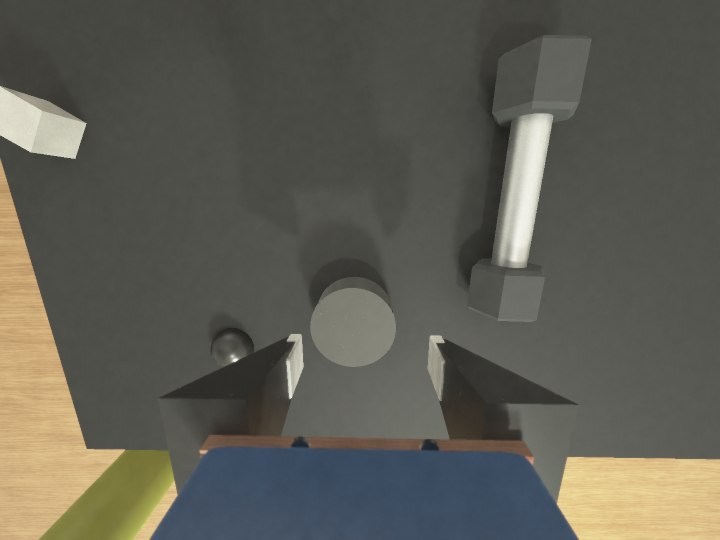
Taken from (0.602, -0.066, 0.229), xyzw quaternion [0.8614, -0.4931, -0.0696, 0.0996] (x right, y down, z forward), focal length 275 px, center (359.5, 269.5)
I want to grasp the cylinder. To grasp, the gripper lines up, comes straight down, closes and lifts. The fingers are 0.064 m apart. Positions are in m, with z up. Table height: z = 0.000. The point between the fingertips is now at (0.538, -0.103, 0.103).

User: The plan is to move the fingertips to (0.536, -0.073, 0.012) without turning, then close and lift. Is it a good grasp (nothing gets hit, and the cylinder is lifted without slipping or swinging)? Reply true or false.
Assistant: false

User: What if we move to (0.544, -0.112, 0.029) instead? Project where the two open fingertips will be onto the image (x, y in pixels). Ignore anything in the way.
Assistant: (338, 300) and (421, 300)

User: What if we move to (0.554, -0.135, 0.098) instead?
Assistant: (373, 350) and (495, 351)

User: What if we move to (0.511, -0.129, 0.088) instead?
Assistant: (325, 392) and (433, 394)

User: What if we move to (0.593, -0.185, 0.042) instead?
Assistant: (458, 300) and (549, 300)
